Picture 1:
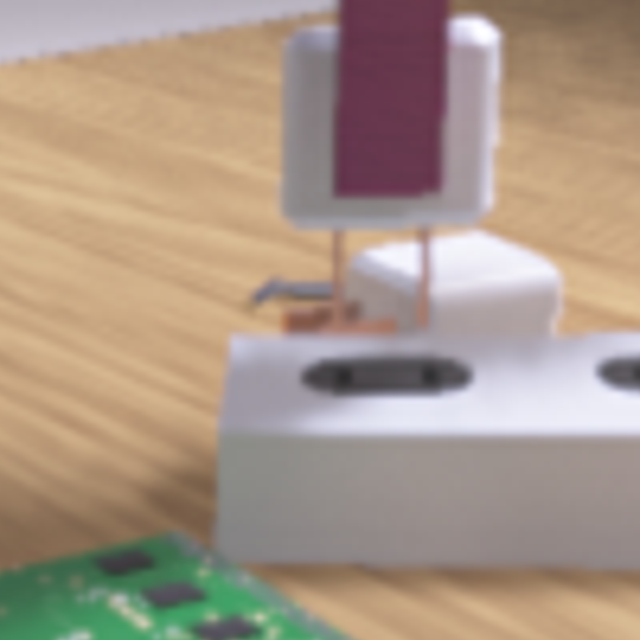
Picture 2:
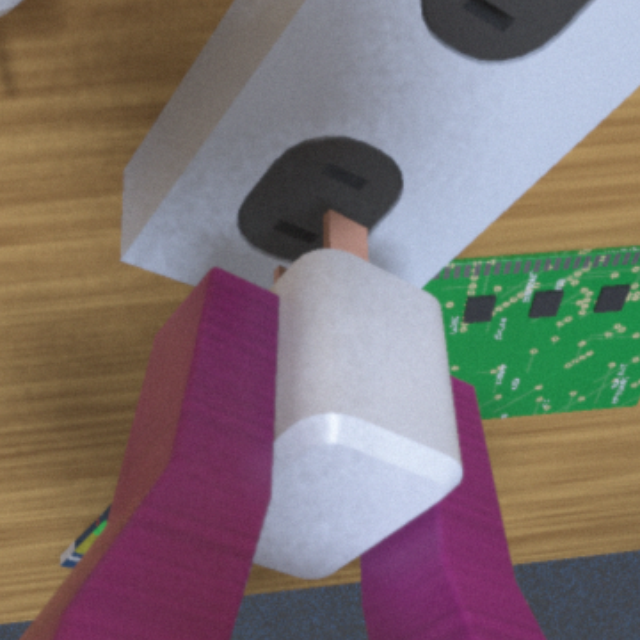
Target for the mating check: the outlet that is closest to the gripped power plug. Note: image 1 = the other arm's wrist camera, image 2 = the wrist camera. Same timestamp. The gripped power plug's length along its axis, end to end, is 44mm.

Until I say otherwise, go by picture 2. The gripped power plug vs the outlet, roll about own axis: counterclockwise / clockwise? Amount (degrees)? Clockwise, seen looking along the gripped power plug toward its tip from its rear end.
0°
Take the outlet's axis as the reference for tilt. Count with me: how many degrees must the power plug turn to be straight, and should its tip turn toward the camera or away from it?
4 degrees, toward the camera.
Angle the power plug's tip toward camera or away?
toward
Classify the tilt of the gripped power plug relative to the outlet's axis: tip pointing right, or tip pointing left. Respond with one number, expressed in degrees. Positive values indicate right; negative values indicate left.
6
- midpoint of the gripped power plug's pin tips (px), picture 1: (379, 327)
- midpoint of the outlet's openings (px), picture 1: (386, 375)
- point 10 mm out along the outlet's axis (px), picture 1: (389, 312)
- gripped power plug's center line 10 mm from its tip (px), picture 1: (381, 260)
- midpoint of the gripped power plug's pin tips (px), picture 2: (319, 248)
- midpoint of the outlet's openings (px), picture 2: (319, 205)
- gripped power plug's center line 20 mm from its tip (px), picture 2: (319, 354)
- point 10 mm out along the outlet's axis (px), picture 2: (327, 254)
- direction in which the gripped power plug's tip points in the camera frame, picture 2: [0.00, -0.74, 0.68]
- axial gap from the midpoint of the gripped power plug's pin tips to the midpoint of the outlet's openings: 8 mm
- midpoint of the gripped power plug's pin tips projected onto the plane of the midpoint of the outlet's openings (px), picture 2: (313, 211)
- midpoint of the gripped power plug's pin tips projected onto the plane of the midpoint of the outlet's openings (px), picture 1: (377, 375)
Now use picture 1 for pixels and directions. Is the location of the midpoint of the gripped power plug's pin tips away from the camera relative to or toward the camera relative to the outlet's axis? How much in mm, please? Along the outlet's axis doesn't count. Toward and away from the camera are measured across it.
0 mm
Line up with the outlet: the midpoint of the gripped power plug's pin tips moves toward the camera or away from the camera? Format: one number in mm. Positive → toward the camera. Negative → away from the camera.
0
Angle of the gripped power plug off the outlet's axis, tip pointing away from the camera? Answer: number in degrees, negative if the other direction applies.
-7
